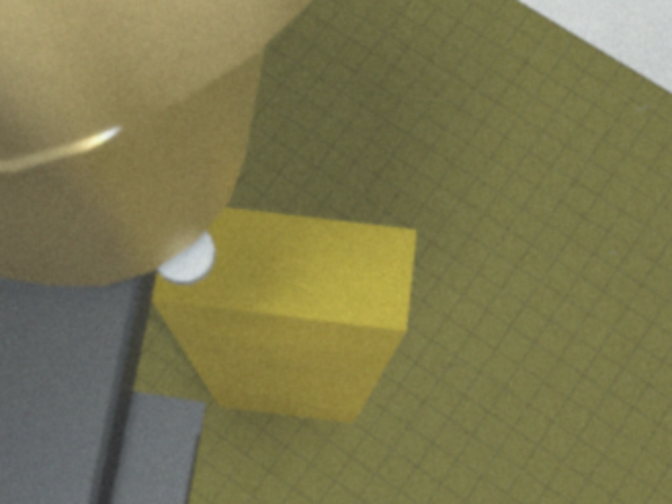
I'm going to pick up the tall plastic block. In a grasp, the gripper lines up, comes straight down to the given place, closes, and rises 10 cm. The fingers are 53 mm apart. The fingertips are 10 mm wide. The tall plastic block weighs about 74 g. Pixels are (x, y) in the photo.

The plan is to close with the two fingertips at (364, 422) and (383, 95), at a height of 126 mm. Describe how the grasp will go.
The fingers miss it, and close on air.
